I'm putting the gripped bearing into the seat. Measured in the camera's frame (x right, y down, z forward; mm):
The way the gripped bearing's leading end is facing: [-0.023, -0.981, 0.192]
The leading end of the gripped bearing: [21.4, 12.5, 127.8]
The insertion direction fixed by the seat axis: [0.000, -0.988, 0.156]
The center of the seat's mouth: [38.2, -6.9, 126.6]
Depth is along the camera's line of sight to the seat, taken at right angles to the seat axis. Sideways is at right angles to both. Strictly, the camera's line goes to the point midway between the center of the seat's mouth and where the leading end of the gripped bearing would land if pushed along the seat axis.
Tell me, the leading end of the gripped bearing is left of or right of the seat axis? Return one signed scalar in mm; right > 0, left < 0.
-17.2
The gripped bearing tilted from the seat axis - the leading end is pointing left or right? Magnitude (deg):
Left, 2°
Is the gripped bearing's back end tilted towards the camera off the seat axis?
Yes
